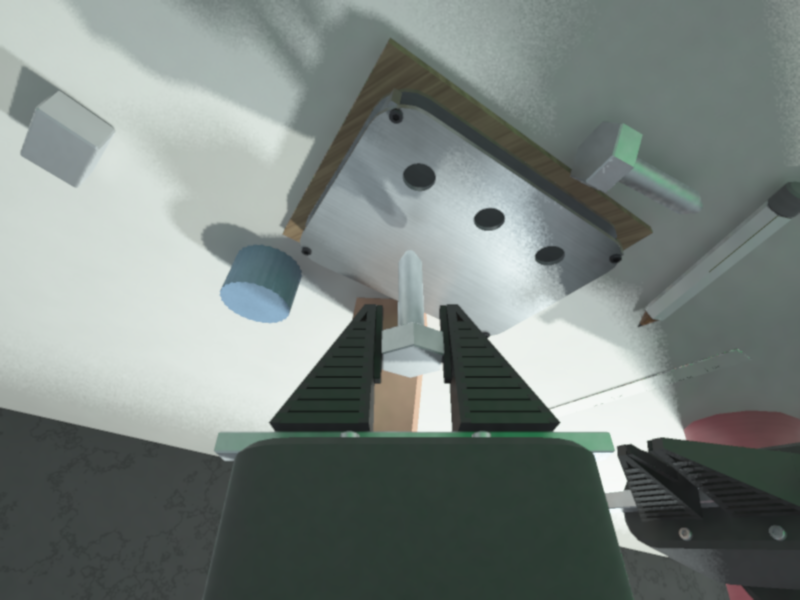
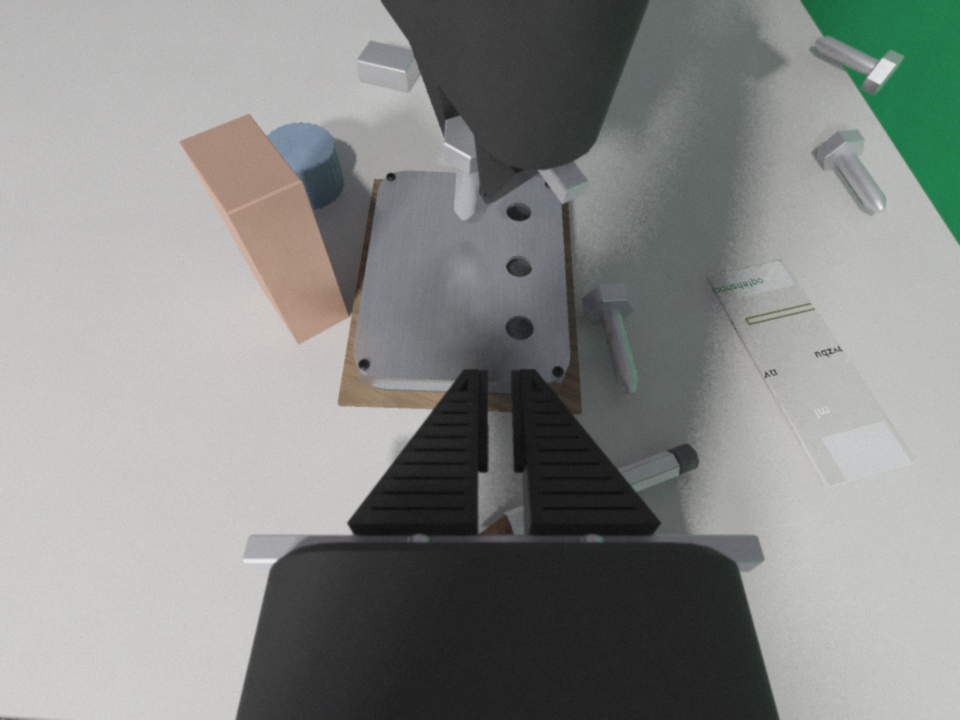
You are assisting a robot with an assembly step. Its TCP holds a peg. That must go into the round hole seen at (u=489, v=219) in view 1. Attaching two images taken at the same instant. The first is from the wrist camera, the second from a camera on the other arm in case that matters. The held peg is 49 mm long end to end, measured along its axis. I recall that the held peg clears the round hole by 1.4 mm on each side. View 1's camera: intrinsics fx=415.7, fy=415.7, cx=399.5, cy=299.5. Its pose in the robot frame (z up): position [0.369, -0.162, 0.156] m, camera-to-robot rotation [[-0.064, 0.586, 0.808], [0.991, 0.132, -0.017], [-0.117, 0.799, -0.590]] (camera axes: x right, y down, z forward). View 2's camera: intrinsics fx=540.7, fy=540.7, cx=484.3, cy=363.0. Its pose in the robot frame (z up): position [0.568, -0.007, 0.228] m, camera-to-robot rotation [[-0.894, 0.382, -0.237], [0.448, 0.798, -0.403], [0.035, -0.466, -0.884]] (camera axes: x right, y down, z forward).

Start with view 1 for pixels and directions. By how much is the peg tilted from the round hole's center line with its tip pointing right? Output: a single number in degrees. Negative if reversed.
-7
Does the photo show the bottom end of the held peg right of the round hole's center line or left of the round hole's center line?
left
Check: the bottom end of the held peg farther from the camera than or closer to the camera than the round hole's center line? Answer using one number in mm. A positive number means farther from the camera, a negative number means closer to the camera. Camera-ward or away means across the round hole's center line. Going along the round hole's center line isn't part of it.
10.7
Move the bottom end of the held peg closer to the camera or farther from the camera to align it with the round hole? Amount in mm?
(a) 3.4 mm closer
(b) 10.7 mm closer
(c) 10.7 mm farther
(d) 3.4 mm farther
b
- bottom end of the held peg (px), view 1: (409,253)
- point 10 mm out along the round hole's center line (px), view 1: (489,238)
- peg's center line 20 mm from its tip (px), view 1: (410,293)
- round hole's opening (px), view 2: (519,266)
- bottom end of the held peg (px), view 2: (463,216)
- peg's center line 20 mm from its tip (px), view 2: (466,186)
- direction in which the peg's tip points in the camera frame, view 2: [-0.09, 0.37, 0.92]
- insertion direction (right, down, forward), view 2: [-0.04, 0.47, 0.88]
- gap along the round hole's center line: 10.0 mm
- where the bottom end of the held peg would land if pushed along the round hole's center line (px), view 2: (463,231)
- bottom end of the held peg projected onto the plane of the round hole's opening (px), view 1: (412,235)
